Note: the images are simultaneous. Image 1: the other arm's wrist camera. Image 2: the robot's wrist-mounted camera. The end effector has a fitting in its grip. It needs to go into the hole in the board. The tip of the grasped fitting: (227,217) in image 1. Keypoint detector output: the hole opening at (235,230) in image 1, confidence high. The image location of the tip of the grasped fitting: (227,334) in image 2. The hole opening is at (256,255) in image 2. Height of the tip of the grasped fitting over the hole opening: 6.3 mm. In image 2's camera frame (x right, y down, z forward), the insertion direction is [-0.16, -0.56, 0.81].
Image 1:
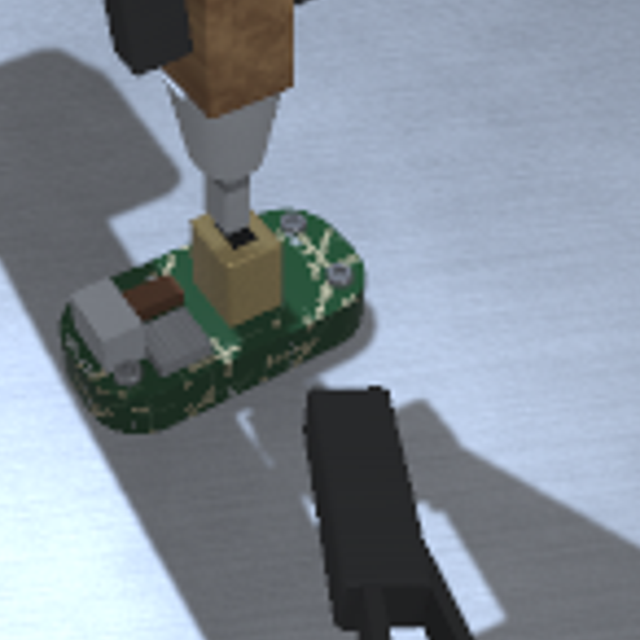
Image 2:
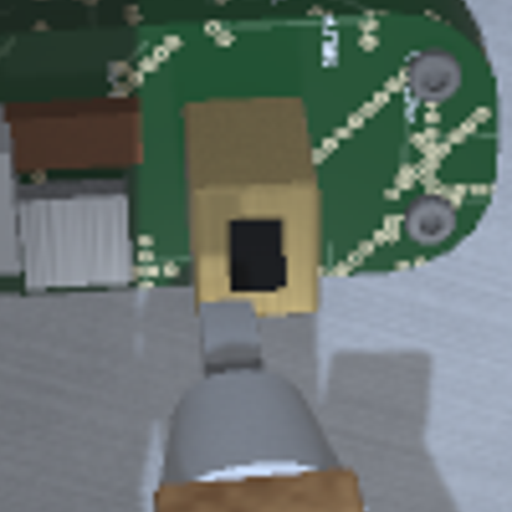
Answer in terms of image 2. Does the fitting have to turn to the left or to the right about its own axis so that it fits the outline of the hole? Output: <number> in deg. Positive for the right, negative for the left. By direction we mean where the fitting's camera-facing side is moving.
1
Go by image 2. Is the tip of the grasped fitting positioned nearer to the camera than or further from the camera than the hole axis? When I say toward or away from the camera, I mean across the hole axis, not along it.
Further
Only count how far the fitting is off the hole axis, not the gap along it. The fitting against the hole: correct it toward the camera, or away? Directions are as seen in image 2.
toward the camera
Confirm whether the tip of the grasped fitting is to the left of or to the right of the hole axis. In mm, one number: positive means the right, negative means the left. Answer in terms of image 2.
-2.9
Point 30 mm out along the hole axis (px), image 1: (230,72)
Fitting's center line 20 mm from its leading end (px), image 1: (224,109)
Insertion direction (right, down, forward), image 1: [0.03, 0.75, 0.66]
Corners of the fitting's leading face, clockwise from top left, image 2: (197,300), (252,295), (256,367), (202,371)
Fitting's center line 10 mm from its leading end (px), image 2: (239,416)
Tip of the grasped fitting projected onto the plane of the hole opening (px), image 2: (222,285)
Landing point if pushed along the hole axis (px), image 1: (228,248)
